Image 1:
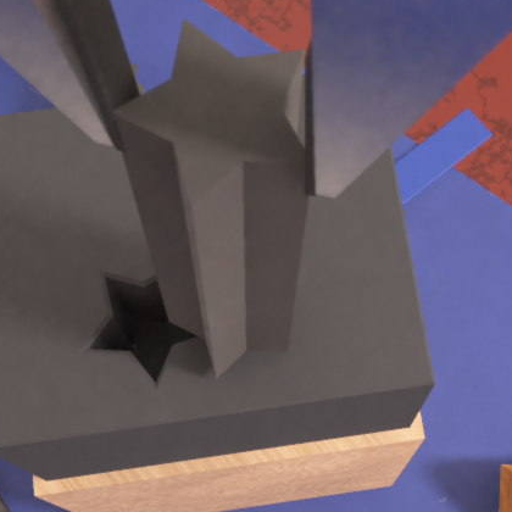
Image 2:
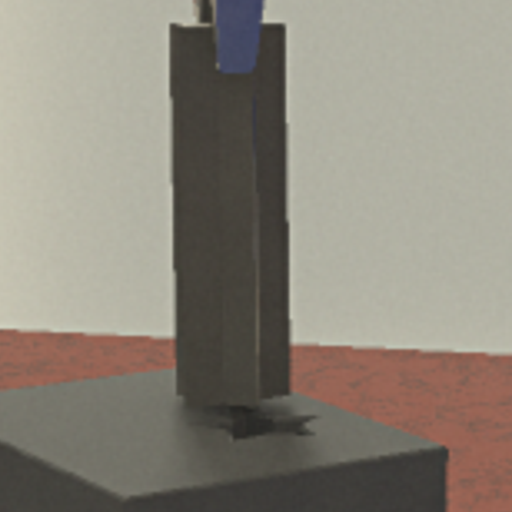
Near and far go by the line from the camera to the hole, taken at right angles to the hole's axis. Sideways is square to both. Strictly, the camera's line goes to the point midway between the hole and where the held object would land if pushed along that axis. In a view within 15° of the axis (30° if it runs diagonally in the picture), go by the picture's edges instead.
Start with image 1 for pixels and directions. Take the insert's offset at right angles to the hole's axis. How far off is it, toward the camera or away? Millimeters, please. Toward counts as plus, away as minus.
+8.2 mm
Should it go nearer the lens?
No
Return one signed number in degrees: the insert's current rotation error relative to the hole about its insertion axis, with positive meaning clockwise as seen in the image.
23
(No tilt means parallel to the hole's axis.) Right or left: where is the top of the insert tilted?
right
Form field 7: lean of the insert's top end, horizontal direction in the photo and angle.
Right, 3°
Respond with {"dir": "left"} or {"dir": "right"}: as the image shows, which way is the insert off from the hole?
{"dir": "right"}
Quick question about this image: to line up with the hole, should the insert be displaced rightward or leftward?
It should be displaced leftward.
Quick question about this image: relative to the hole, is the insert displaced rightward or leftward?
It's displaced rightward.
